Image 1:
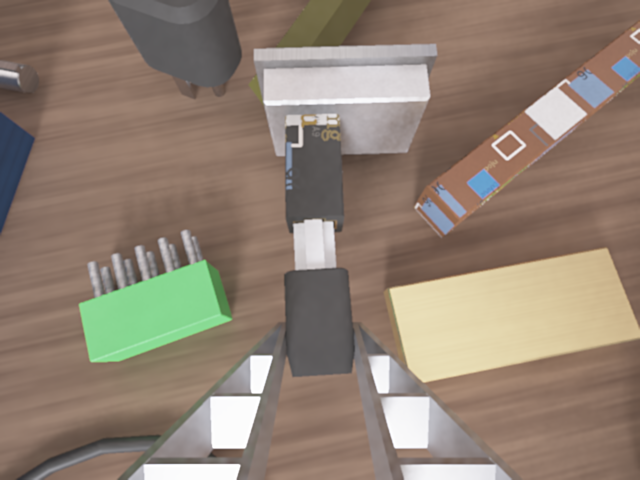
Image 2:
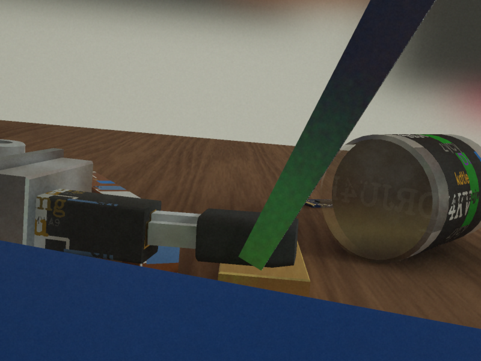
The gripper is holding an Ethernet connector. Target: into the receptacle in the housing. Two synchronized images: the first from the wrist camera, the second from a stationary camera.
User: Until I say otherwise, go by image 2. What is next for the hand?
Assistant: Swing the Ethernet connector's rear end 3° toward the bottom of the picture, pivoting on its tip. Move the Ethernet connector 0.0007 m further from the camera. Then push it straight in.
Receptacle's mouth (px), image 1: (315, 225)
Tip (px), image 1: (313, 225)
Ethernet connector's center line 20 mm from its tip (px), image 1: (317, 290)
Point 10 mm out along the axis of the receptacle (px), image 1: (316, 256)
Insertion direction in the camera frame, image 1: [-0.03, -0.96, 0.28]
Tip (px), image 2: (152, 229)
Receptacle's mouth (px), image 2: (151, 231)
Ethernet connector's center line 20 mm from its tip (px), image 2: (218, 235)
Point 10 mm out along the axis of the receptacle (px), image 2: (183, 235)
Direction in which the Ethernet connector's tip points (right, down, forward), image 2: [-0.99, -0.07, 0.12]
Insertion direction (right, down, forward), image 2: [-0.98, -0.11, 0.15]
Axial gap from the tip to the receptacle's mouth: 0.0005 m
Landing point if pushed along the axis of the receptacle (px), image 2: (151, 229)
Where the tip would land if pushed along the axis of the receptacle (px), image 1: (313, 224)

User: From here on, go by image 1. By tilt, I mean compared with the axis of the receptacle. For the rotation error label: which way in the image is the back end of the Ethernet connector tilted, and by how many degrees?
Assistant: Right, 2°

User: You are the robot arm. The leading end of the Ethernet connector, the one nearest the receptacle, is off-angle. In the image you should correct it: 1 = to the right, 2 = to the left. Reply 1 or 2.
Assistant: 1

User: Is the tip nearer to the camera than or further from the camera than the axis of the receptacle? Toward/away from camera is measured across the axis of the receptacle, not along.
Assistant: Nearer
